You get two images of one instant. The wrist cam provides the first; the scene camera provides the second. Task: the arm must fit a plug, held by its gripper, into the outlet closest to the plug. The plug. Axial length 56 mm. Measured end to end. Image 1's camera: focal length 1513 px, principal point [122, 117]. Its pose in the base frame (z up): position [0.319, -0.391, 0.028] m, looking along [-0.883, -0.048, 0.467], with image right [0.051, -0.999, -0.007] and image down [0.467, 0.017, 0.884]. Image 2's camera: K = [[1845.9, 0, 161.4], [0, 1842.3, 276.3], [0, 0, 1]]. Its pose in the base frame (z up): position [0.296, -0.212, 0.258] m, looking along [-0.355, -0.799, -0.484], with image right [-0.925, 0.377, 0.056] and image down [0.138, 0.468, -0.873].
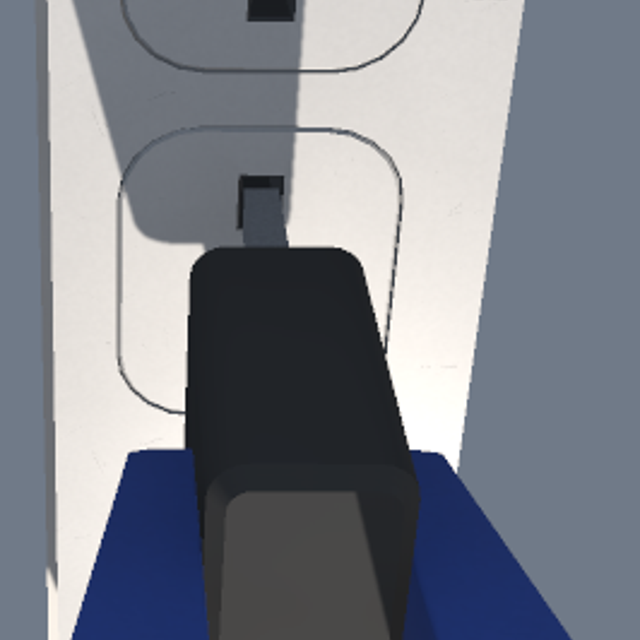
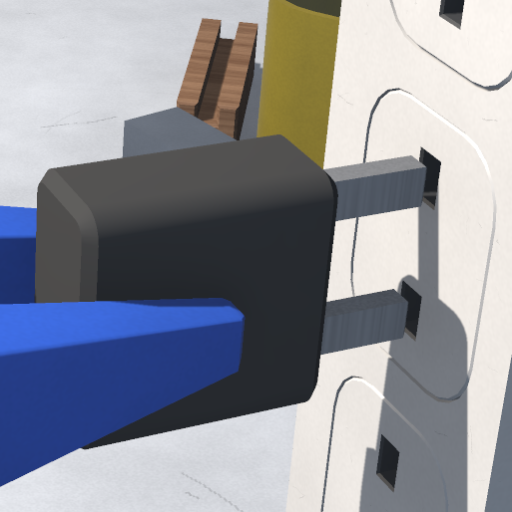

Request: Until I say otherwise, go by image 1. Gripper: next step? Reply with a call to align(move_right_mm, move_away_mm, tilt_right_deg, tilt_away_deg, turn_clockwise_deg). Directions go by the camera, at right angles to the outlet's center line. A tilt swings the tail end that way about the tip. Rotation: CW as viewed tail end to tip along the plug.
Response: align(0.1, 0.0, 0, 0, 0)
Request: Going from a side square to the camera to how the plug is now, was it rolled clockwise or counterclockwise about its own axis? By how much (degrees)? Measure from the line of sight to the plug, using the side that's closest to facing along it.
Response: 9 degrees clockwise
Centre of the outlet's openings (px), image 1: [255, 279]
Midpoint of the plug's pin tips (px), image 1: [255, 286]
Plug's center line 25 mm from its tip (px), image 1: [273, 416]
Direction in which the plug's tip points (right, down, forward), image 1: [0.00, -0.47, 0.89]
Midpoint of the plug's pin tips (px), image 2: [410, 248]
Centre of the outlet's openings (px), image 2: [418, 245]
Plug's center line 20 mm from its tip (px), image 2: [289, 270]
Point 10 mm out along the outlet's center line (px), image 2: [359, 256]
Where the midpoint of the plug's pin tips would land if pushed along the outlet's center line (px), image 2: [418, 246]
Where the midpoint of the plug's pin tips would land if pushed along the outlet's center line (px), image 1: [254, 279]
